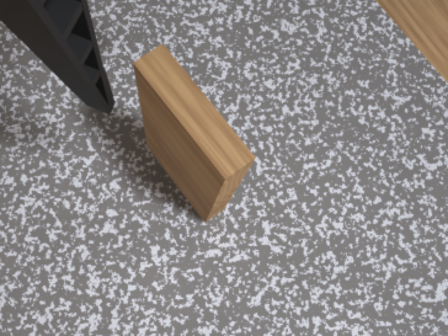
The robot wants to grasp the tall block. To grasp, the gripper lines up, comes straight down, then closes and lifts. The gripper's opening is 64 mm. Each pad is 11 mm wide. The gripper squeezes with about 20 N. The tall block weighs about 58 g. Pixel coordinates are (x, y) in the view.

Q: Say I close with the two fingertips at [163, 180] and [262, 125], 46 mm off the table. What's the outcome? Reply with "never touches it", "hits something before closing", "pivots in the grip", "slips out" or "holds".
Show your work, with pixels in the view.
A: Way in: clear.
The fingers overlap it by 44 mm from their tips.
Width at the pads: 22 mm
Once gripped, the pads press on it head-on.
Weight: about 58 g
Center of mass: [188, 151], 8 mm horizontally from the middle of where it's gripped
The pads can hold that.
Answer: holds
